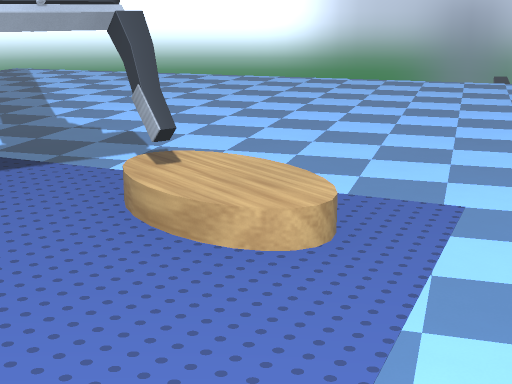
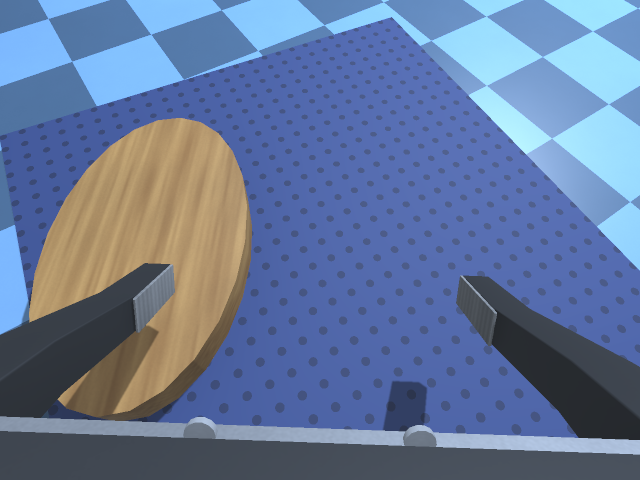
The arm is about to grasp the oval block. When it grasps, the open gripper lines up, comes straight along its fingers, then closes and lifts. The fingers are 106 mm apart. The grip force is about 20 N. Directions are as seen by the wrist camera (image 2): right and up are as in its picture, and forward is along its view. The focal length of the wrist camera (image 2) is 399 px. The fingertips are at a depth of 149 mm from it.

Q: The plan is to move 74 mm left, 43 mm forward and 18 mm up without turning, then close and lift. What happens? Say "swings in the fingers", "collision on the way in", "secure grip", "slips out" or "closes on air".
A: secure grip

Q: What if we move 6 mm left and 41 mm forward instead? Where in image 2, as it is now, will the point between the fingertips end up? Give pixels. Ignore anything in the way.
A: (303, 274)

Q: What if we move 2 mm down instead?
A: (316, 289)

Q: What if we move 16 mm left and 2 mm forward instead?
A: (272, 283)
